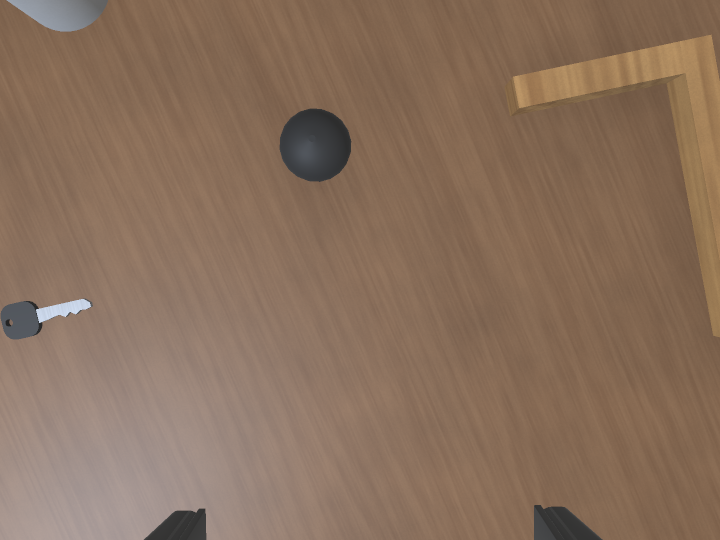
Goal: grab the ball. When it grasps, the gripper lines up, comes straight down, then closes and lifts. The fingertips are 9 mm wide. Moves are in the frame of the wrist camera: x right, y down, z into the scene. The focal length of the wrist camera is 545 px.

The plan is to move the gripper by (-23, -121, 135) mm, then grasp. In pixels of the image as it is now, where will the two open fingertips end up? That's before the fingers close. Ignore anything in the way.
(236, 150) and (397, 147)

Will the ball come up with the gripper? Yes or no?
Yes

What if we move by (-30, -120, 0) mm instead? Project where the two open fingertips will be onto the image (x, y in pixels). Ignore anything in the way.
(83, 31) and (409, 25)

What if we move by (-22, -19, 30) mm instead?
(159, 416) and (425, 413)

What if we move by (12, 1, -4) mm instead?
(254, 539) and (590, 536)
